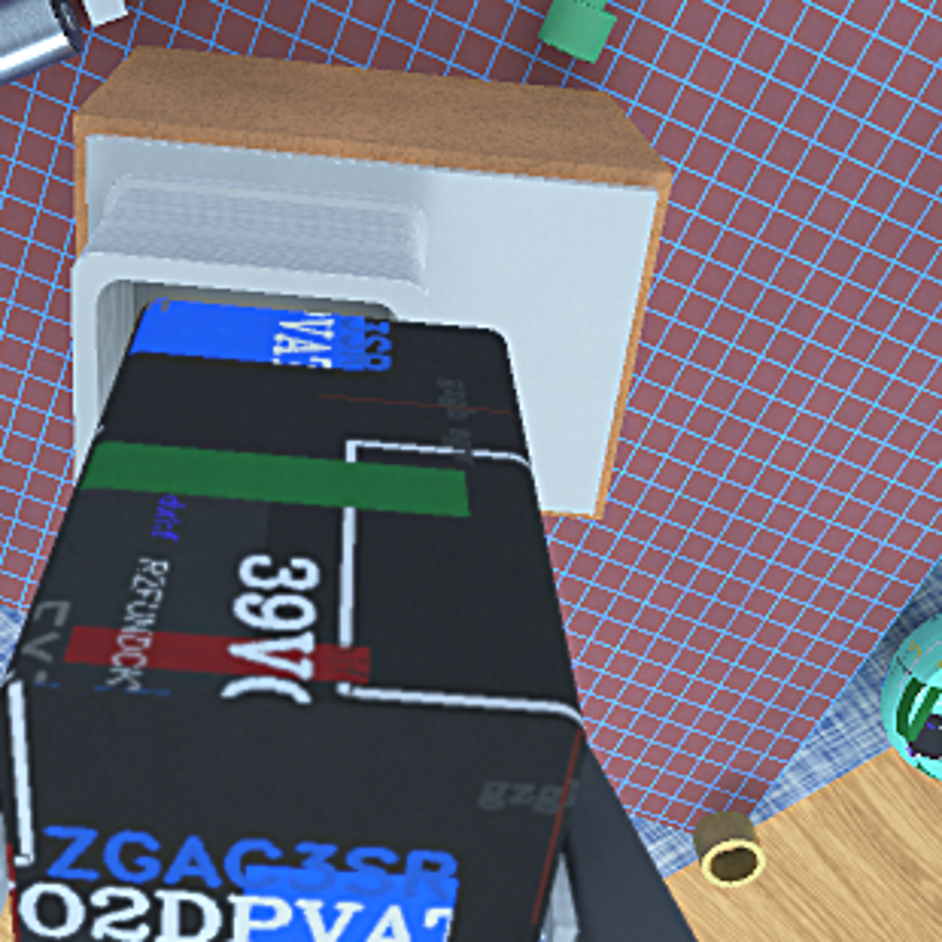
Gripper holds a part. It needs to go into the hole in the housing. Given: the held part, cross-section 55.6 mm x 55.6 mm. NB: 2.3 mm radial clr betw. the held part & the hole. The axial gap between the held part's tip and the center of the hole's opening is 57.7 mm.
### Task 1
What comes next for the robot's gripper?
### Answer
Swing the part's rear end 4° nearer to the camera, pivoting on its tip. Move the part 13 mm to the left and 22 mm further from the camera. Then push it straight in.

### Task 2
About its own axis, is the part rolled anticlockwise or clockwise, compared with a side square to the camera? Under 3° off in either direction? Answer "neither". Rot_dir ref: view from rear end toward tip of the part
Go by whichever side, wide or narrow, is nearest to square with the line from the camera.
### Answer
neither

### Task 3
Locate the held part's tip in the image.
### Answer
(313, 473)

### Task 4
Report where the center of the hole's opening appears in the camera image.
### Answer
(243, 430)

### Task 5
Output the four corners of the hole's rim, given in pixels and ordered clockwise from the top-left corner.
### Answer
(95, 277), (403, 305), (374, 566), (98, 544)

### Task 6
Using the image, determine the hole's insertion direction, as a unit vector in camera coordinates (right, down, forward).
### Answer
[-0.01, -0.49, 0.87]

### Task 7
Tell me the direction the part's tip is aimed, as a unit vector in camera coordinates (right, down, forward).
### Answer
[0.00, -0.54, 0.84]

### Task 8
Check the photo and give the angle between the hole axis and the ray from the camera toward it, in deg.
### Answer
26°

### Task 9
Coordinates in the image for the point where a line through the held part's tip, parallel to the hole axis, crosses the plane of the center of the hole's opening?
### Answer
(323, 342)

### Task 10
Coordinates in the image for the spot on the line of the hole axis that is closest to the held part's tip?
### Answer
(214, 576)

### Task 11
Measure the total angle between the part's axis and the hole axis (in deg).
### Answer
4°
